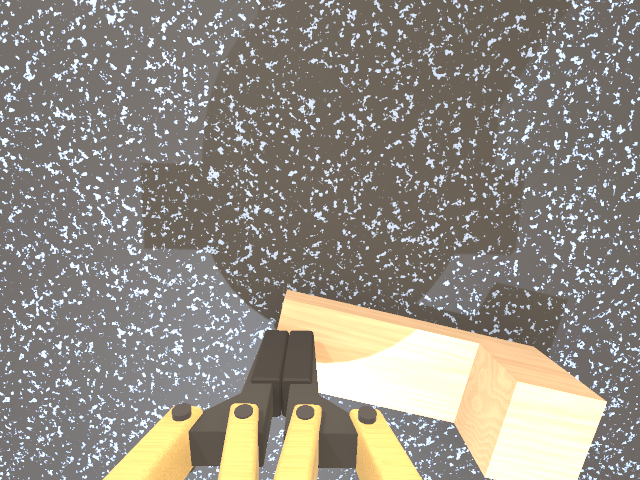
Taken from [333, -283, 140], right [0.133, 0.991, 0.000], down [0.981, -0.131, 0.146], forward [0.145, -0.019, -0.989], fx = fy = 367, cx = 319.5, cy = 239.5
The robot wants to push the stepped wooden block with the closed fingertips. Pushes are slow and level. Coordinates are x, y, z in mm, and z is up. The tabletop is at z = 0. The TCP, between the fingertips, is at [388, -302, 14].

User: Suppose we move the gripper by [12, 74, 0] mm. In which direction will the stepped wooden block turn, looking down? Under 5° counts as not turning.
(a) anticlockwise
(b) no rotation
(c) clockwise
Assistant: c

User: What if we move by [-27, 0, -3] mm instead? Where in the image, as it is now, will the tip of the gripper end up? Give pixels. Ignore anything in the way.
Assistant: [279, 272]

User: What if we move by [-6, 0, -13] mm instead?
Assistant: [289, 316]
